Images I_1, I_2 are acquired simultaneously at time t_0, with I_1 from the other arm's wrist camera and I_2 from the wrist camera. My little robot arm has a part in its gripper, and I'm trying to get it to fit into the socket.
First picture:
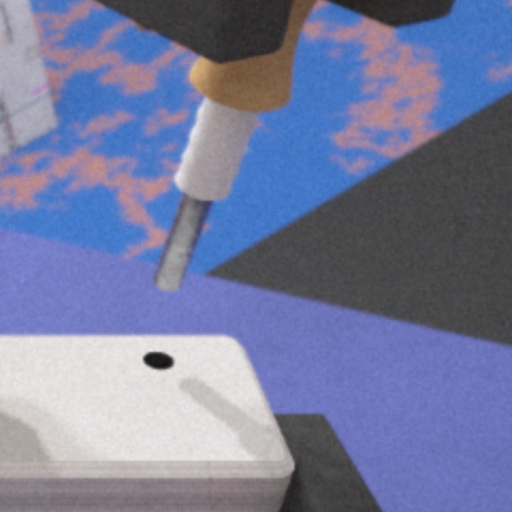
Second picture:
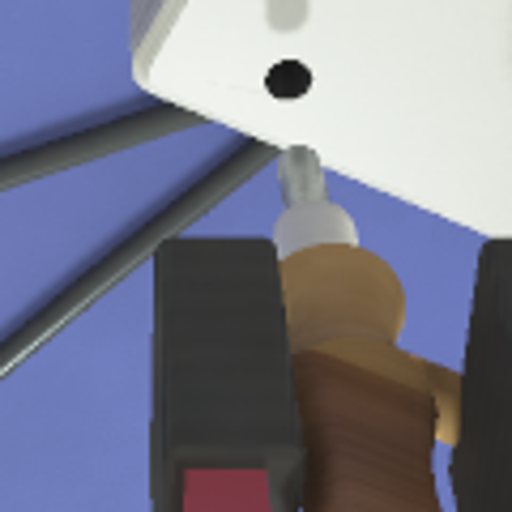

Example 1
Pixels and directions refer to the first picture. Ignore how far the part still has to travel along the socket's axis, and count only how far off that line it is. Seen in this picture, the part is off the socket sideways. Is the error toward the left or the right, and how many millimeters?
Toward the left, 1.0 mm
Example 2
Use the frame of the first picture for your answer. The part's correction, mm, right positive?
1.0 mm
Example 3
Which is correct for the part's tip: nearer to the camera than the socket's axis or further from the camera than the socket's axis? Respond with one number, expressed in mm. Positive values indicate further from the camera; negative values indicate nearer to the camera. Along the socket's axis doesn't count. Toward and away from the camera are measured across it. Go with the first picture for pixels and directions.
1.1
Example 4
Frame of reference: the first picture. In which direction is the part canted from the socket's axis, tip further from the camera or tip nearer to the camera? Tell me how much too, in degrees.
Further, 7°
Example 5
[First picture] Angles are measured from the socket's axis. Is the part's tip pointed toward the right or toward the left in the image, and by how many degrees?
Toward the left, 7°
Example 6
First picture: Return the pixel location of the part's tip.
(166, 282)
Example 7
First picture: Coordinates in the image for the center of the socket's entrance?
(158, 360)
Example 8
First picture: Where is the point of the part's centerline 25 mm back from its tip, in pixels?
(233, 102)
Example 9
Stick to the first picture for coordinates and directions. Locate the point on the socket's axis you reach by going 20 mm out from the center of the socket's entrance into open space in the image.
(187, 224)
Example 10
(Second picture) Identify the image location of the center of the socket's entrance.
(288, 80)
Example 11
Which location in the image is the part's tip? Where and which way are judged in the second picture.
(298, 164)
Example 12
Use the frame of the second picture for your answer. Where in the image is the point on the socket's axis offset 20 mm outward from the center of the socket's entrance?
(309, 207)
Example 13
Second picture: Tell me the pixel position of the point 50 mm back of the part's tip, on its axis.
(365, 479)
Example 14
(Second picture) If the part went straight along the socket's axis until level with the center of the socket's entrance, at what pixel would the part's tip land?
(287, 95)
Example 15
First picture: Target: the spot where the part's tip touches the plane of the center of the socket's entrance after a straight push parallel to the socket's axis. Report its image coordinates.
(151, 354)
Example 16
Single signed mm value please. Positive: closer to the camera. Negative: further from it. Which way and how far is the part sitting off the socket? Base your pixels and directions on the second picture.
-1.5
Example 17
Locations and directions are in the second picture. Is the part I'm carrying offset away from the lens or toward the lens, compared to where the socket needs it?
It's offset away from the lens.
